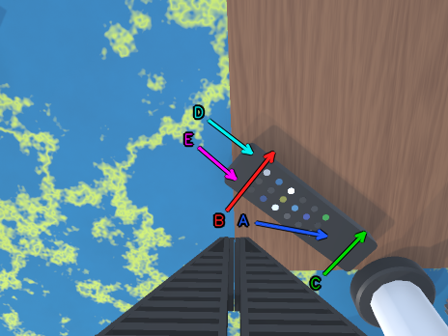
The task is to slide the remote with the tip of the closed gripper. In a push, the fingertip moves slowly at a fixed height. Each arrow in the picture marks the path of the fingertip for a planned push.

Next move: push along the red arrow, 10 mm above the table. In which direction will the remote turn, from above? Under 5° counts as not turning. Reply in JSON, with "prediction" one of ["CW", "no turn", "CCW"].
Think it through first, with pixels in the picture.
The push goes from [227, 210] to [273, 153].
In the picture, it goes mostly up.
The center of mass is at [301, 209].
The push's line passes left of the center of mass.
Pushing up, left of the center of mass, turns it clockwise.
Answer: {"prediction": "CW"}
